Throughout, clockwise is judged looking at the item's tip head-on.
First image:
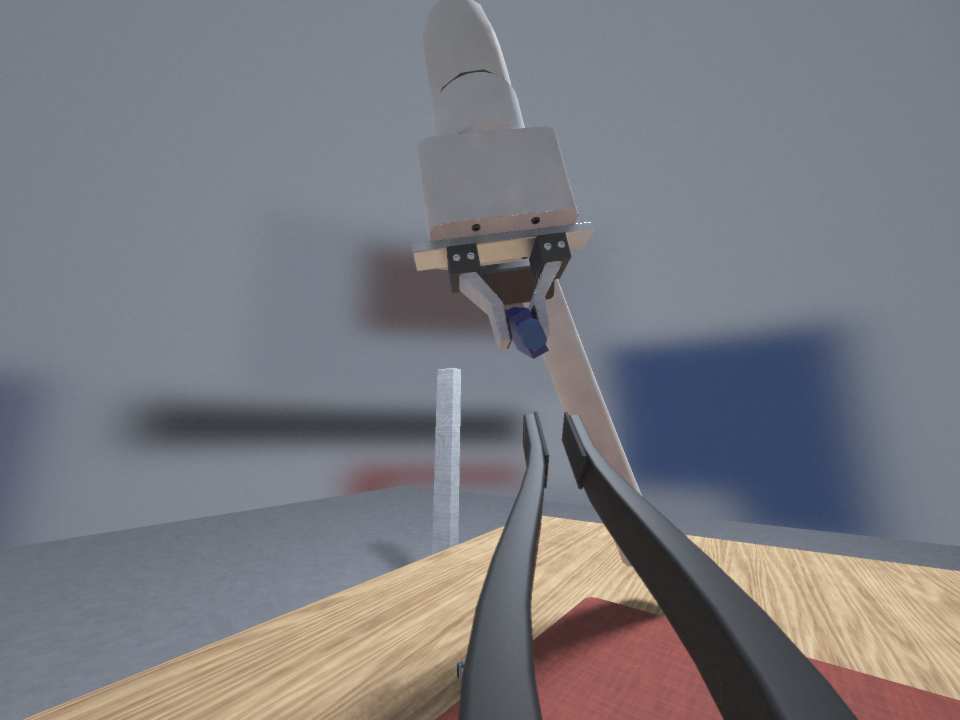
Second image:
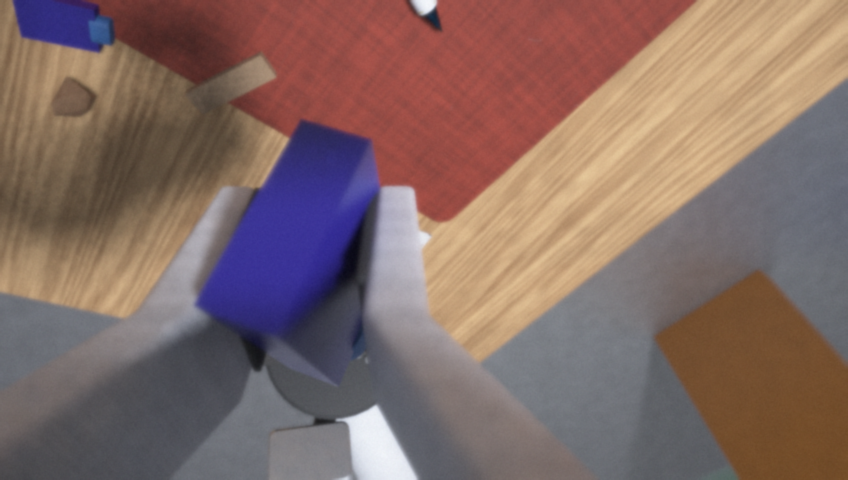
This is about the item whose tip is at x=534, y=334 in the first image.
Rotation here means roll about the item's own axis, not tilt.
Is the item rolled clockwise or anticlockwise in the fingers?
Anticlockwise
